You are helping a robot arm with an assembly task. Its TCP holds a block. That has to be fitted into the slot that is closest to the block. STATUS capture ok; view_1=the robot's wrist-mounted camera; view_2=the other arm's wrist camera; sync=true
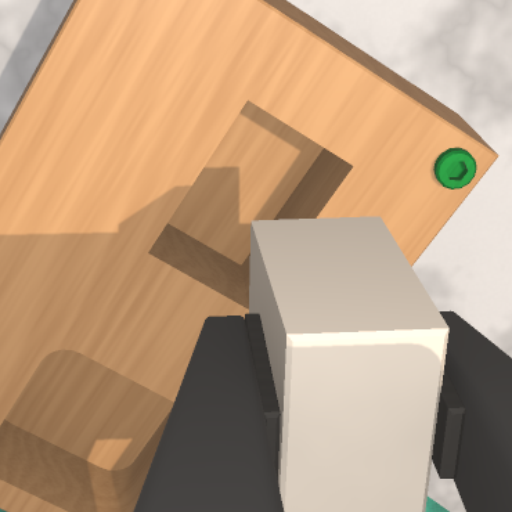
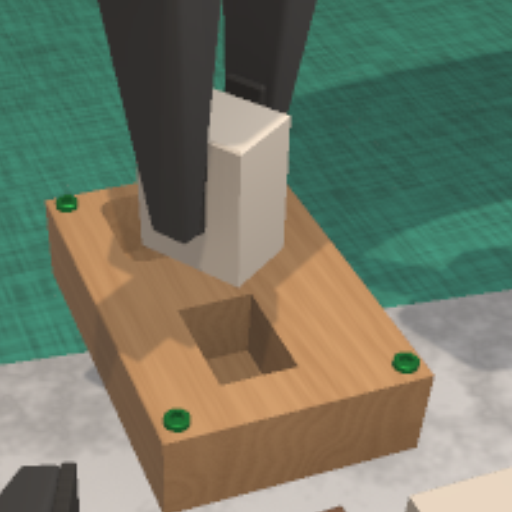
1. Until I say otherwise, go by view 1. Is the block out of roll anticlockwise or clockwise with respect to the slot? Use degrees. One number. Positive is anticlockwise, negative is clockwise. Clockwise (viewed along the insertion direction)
32.6

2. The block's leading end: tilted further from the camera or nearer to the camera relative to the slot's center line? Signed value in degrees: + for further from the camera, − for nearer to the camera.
-1.5

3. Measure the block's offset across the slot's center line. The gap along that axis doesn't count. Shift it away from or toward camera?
Toward

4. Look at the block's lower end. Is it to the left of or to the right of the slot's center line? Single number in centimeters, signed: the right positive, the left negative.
0.53

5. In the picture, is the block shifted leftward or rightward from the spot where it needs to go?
It's shifted rightward.
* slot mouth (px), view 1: (248, 210)
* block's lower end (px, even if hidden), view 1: (309, 306)
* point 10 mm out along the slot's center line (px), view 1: (253, 232)
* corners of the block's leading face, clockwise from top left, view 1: (254, 222), (374, 218), (360, 383), (250, 387)
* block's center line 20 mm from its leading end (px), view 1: (335, 375)
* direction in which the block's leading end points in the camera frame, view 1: [-0.05, -0.48, 0.88]
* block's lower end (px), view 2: (212, 248)
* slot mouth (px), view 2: (236, 337)
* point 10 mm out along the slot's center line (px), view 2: (238, 307)
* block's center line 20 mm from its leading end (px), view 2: (211, 174)
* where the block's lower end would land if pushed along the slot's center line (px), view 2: (208, 344)
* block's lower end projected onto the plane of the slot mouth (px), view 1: (286, 231)
